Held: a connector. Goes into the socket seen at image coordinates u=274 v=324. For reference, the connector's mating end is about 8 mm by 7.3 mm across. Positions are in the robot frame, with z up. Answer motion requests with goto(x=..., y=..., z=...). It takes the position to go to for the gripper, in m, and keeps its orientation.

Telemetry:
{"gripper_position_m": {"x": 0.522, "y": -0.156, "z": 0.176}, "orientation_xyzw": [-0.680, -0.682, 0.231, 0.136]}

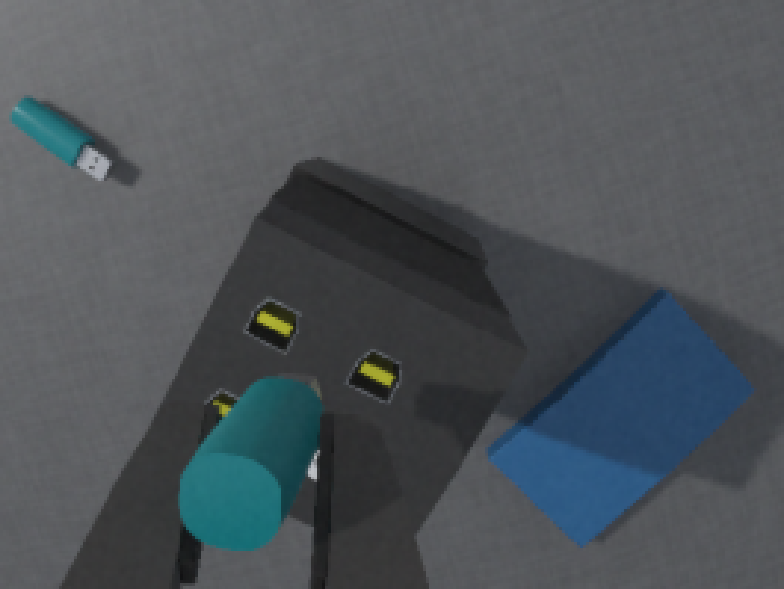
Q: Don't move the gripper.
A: goto(x=0.522, y=-0.156, z=0.176)
